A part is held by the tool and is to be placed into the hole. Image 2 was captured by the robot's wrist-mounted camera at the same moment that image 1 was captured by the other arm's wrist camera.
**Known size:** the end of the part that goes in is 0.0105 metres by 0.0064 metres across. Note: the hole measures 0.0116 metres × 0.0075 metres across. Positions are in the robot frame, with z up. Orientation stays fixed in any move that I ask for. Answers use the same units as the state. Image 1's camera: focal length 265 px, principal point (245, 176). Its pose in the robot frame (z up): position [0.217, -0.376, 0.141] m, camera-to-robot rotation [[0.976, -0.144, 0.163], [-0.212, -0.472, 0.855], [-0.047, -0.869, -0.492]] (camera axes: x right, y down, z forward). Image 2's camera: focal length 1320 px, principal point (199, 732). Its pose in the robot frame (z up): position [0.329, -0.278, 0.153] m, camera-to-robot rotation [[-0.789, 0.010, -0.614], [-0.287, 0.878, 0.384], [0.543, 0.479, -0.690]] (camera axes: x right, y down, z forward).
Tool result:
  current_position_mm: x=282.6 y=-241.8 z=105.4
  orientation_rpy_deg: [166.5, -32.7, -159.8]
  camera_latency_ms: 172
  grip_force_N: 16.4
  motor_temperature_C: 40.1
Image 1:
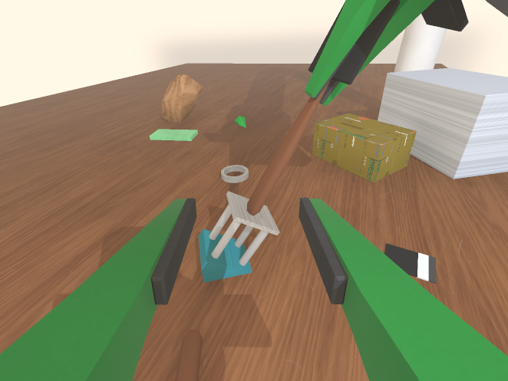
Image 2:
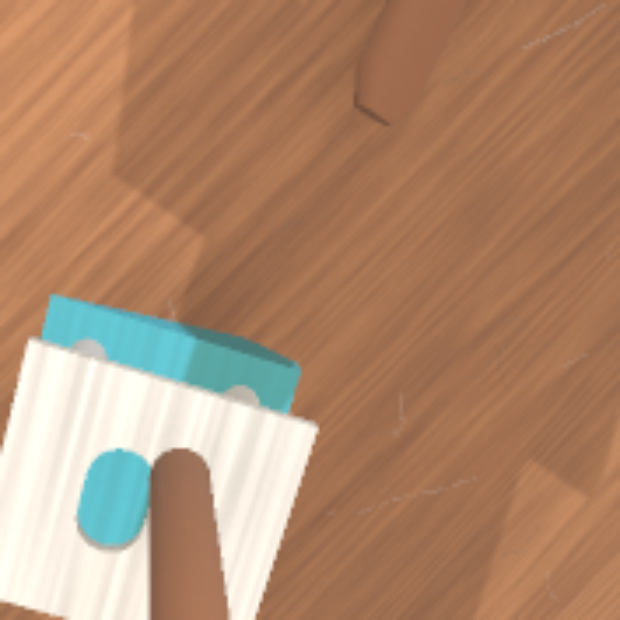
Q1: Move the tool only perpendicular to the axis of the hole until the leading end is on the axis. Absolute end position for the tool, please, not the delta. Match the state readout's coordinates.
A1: x=287.7 y=-238.0 z=102.0

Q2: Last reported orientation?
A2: [166.5, -32.7, -159.8]
